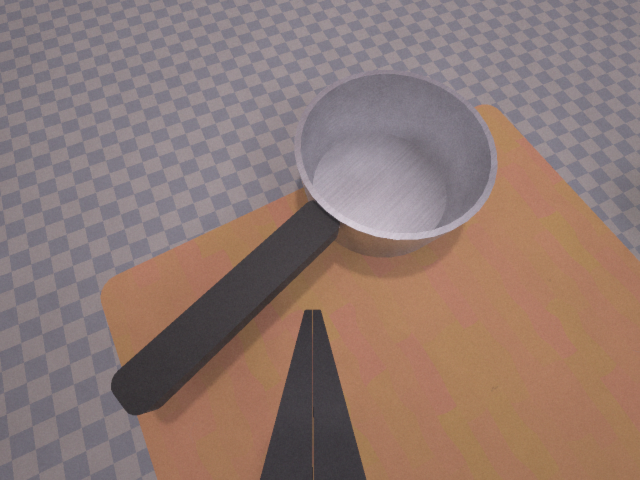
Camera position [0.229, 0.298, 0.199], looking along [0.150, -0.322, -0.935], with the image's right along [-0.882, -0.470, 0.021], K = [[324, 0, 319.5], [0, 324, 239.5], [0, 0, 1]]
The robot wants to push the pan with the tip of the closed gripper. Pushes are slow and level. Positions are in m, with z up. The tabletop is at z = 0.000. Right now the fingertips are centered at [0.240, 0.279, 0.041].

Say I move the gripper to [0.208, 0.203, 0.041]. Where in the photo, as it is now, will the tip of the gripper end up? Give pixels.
[430, 217]

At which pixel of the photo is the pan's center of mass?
[373, 185]

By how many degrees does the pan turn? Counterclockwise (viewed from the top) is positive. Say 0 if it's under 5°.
22

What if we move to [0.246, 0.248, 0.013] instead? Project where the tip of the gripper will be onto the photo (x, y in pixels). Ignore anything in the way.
[328, 268]

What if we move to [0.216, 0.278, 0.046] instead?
[359, 336]

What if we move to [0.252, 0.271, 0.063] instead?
[296, 277]
